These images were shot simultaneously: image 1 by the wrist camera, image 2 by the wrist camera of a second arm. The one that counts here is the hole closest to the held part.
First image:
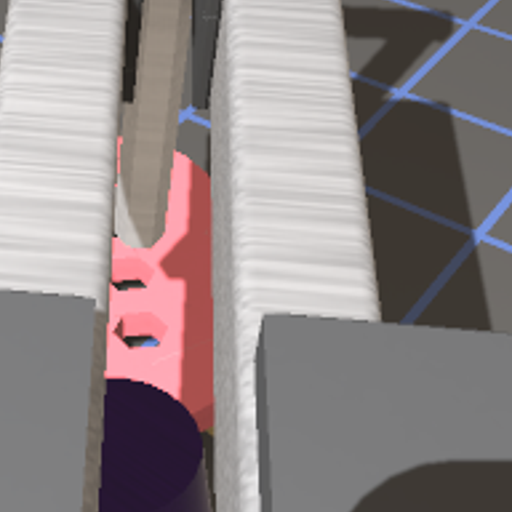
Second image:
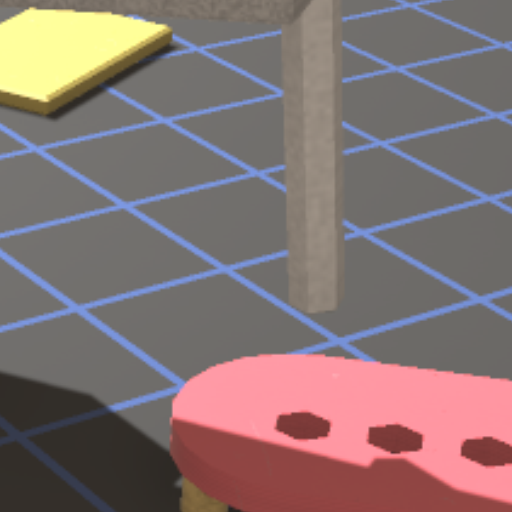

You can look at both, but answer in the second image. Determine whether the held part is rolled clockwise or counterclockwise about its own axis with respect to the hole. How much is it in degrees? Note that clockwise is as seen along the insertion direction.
clockwise, 10 degrees
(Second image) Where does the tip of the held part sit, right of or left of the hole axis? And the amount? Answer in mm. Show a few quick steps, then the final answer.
Lower end at (316, 302), hole at (303, 425)
Gap along the axis ≈ 14.6 mm
Pushed straight in, it lands at (302, 425)
Its miss has a component of 0.2 px left
Scale that way ≈ 9.48 px/mm
Offset = 0.2 / 9.48 = 0.0 mm
Answer: 0.0 mm
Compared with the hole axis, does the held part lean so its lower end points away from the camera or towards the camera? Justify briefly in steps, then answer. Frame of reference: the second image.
Lower end at (316, 302)
20 mm back along its center line: (313, 123)
If it were straight, that would be at (337, 119)
The difference has a component of 4.8 px towards the camera
At about 3.79 px/mm, that's 4.8 / 3.79 = 1.3 mm
Its tail end leans asin(1.3 / 20) = 4° that way, so its lower end points away from the camera
Answer: away
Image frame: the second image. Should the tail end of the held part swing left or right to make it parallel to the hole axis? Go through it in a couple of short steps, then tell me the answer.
Lower end at (316, 302)
20 mm back along its center line: (313, 123)
If it were straight, that would be at (337, 119)
The difference has a component of 23.8 px left
At about 10.37 px/mm, that's 23.8 / 10.37 = 2.3 mm
Its tail end leans asin(2.3 / 20) = 7° that way, so its lower end points right
Answer: right
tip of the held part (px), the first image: (138, 233)
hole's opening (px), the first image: (140, 329)
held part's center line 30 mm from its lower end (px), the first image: (161, 22)
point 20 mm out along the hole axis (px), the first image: (138, 195)
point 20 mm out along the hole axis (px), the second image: (322, 255)
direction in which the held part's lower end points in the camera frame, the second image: [0.11, 0.82, 0.56]
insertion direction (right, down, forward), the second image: [-0.02, 0.85, 0.53]
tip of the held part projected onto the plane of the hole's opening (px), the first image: (139, 330)
